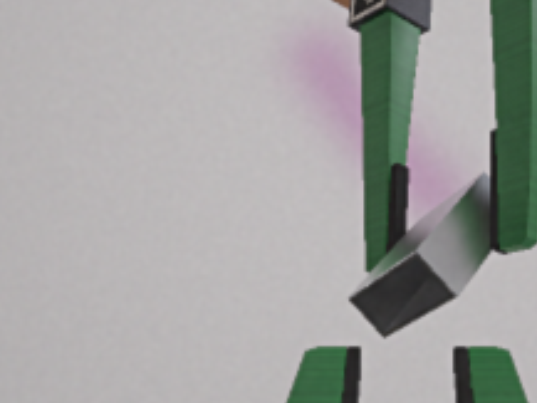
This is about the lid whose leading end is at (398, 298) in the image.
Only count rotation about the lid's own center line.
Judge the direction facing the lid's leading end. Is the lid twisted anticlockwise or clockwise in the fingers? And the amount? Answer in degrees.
Anticlockwise, 16.3°
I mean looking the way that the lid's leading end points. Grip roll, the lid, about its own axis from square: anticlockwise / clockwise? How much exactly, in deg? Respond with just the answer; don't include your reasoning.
Clockwise, 16.3°
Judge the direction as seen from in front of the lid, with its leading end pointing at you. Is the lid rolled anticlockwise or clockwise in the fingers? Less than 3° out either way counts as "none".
Anticlockwise
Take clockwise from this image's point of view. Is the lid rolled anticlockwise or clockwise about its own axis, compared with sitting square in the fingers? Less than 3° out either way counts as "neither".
Anticlockwise
